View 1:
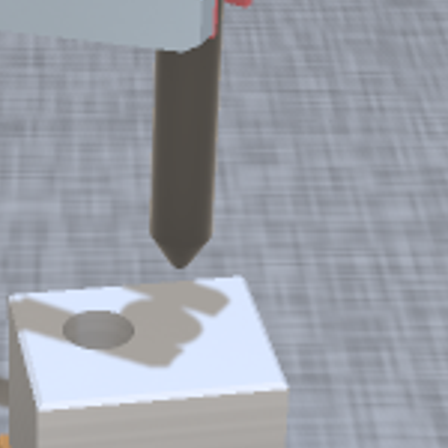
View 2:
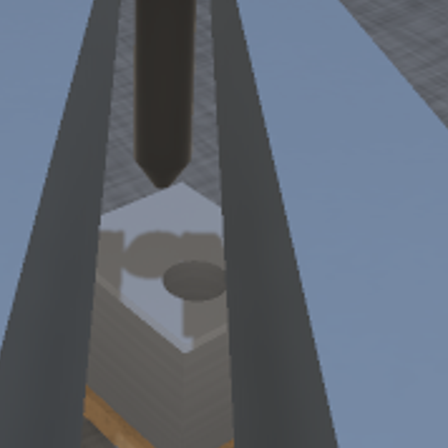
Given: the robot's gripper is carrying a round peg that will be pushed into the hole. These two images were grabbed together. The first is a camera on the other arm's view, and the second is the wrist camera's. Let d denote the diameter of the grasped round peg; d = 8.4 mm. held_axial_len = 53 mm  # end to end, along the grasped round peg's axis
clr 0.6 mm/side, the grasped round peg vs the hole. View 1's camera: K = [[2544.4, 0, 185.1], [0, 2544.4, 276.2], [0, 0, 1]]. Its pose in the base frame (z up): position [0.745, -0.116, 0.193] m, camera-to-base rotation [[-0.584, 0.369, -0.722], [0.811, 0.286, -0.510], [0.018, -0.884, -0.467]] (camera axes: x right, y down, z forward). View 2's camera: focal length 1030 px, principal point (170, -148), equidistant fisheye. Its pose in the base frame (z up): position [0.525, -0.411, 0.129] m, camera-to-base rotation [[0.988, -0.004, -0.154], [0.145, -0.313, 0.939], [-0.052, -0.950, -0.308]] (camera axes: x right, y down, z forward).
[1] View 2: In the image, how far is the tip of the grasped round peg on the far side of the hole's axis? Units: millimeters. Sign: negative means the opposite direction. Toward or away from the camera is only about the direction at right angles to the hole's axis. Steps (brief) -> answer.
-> View 2: tip at (162, 184), hole at (196, 280)
View 1: tip at (179, 263), hole at (98, 329)
Let g be the gap along the axis, d the offset away from view 2's camera, and s the offset to the right in view 2
s ≈ -5.3 mm
In view 2 it looks 14.1 mm out along the axis: 0.78 g + 0.62 d + 0.01 s = 14.1
In view 1 it looks 9.0 mm out along the axis: 0.83 g - 0.28 d - 0.49 s = 9.0
Solving: g = 10.8 mm, d = 9.2 mm
Final answer: +9.2
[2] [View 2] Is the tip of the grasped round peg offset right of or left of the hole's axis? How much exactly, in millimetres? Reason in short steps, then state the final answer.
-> Tip at (162, 184), hole at (196, 280)
Gap along the axis ≈ 10.8 mm
Pushed straight in, it lands at (161, 242)
Its miss has a component of 35.9 px left
Scale that way ≈ 6.78 px/mm
Offset = 35.9 / 6.78 = 5.3 mm
Final answer: Left, 5.3 mm
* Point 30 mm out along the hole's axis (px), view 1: (102, 136)
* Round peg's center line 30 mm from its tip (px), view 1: (187, 63)
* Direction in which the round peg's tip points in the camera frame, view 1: [-0.04, 0.84, 0.54]
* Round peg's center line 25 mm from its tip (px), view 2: (164, 33)
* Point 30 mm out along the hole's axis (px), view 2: (202, 102)
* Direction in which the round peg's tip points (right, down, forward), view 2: [-0.02, 0.97, 0.25]
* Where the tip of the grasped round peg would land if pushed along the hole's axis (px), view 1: (176, 331)
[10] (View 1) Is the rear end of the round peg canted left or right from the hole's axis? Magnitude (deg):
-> 0 deg
